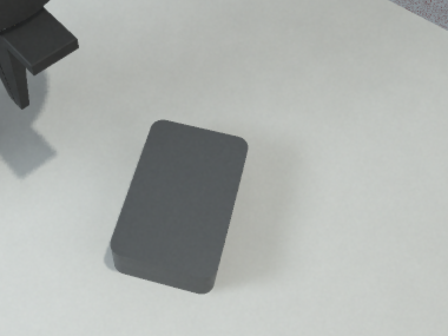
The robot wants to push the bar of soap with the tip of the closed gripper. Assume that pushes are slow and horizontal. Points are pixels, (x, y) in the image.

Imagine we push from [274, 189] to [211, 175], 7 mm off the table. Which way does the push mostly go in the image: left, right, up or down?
left

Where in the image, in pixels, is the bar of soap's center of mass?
[181, 204]

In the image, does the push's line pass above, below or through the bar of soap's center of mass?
Above it

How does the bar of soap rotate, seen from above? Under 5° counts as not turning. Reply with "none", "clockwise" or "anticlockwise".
anticlockwise
